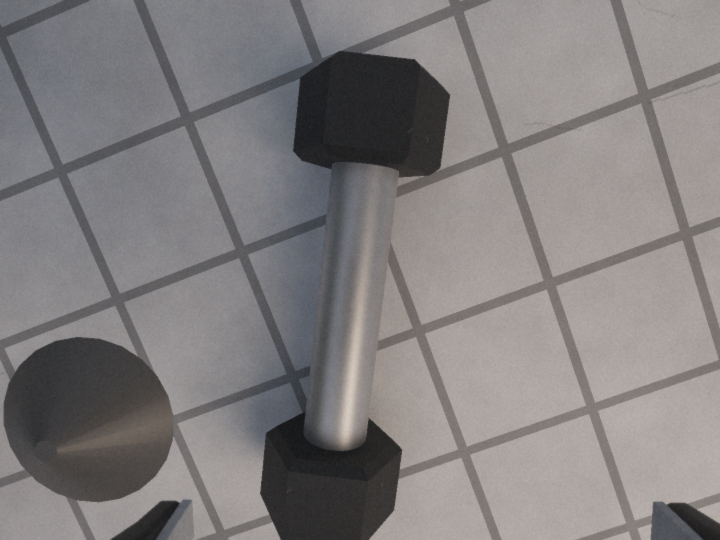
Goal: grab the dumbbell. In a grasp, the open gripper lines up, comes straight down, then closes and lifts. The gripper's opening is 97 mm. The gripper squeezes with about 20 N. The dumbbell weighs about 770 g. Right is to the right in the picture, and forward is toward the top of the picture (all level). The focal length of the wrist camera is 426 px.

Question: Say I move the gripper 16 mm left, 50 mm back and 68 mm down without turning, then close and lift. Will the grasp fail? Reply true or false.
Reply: true
